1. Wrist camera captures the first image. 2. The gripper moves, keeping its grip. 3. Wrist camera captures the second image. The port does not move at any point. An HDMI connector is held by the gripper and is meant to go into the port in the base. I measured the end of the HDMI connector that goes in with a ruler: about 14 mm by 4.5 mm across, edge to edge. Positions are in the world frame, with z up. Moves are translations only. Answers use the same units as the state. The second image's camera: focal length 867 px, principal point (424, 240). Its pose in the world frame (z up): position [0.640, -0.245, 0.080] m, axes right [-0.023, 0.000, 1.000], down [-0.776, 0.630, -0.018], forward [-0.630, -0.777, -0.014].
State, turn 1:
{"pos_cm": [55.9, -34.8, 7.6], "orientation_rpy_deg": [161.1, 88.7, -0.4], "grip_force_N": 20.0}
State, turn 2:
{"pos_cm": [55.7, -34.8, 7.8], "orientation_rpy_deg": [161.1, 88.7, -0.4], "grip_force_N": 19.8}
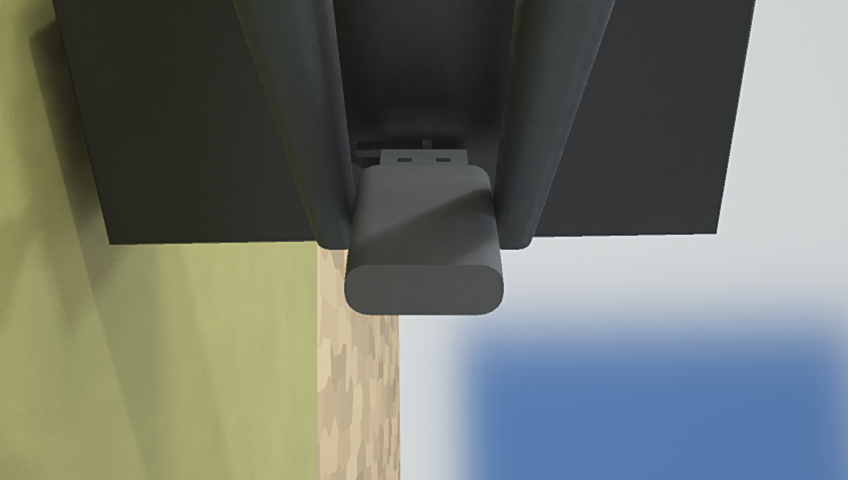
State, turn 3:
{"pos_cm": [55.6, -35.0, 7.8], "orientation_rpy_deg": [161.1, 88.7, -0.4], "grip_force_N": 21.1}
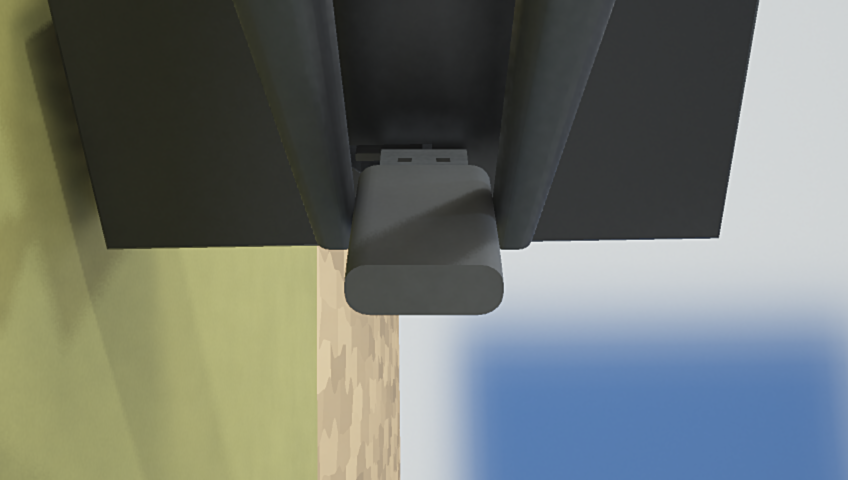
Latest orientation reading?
[161.1, 88.7, -0.4]
